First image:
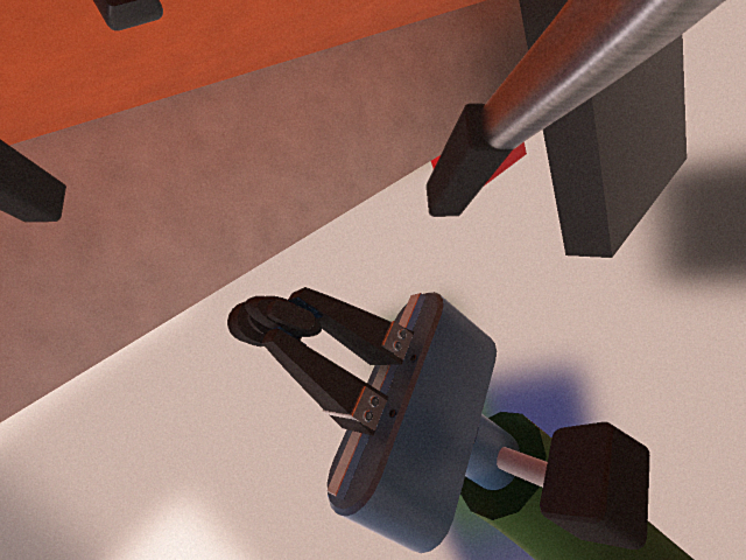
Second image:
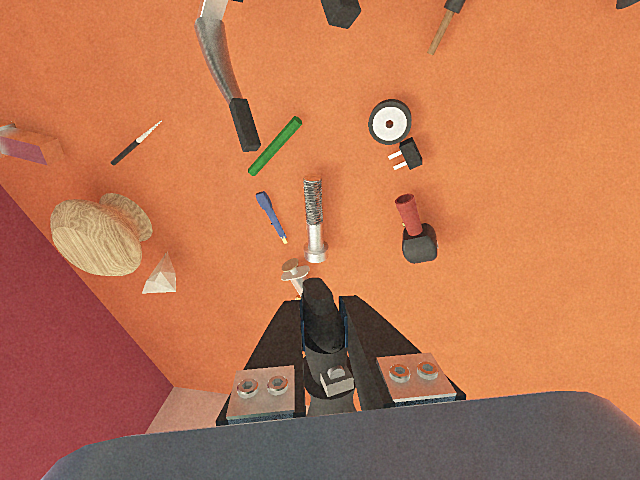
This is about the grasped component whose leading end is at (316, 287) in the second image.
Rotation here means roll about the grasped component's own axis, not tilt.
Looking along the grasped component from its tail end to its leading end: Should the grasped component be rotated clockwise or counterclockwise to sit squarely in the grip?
Counterclockwise
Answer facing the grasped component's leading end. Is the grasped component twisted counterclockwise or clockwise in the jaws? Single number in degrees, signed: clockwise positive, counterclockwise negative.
-12
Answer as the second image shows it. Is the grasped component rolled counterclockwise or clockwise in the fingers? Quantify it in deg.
Counterclockwise, 12°
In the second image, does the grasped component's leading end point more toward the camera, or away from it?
Toward
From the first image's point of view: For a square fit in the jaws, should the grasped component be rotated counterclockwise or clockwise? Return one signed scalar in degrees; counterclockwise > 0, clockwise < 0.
-12
